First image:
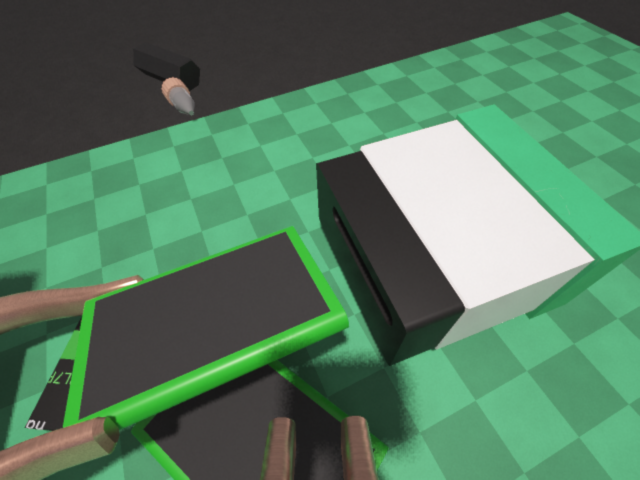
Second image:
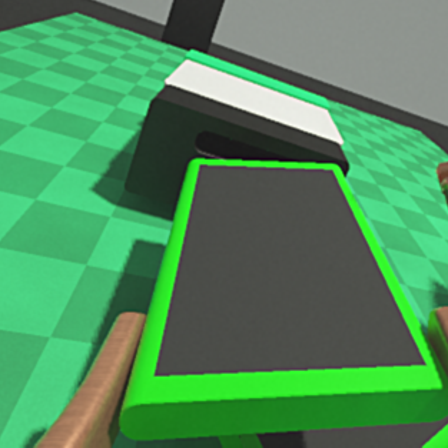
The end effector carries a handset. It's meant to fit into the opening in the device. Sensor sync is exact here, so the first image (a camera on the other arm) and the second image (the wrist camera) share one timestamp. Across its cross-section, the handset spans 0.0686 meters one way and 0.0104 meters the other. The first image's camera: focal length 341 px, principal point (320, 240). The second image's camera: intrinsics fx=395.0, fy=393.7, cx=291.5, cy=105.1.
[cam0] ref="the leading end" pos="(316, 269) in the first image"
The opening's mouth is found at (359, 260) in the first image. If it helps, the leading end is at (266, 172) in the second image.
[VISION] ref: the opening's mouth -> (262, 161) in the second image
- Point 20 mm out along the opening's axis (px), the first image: (321, 273)
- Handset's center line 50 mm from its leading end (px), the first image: (213, 311)
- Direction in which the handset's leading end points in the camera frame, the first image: [0.91, -0.35, 0.21]
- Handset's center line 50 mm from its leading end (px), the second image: (275, 242)
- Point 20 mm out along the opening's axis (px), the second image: (262, 179)
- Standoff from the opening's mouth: 21.9 mm
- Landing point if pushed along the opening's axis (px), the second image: (265, 152)
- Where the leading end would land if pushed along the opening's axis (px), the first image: (359, 255)

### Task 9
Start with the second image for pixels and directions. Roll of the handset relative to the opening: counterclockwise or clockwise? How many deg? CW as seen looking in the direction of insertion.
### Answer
Counterclockwise, 16°

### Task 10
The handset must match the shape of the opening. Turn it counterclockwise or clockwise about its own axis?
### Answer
Clockwise

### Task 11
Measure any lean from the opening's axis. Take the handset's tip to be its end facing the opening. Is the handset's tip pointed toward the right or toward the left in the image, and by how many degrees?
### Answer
Toward the left, 3°

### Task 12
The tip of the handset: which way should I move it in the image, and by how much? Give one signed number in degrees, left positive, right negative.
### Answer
-3°

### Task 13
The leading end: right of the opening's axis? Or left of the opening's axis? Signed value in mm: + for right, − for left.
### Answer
1.6

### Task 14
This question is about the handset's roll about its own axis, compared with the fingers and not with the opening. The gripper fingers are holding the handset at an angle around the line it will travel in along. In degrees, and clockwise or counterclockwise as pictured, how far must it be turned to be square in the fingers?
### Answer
6 degrees, counterclockwise

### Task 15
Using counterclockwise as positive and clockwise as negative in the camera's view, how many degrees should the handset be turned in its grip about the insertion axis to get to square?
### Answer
+6°

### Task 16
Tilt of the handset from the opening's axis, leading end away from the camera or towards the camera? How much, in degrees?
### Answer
Towards, 1°

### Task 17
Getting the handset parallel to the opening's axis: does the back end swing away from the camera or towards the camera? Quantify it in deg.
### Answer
Towards, 1°

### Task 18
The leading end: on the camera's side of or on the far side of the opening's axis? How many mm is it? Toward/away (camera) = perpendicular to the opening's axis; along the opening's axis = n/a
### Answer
Camera's side, 4.7 mm

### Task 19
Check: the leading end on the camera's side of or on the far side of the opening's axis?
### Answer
Camera's side

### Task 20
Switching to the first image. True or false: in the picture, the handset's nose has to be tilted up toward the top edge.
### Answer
False

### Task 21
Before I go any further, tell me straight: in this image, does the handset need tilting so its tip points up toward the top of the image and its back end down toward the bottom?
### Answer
No
